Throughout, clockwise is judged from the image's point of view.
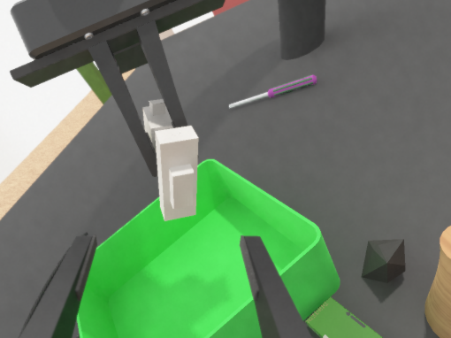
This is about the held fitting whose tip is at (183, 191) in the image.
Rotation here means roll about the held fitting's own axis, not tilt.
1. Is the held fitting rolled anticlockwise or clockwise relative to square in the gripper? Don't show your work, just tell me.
clockwise
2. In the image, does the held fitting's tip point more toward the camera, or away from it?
toward
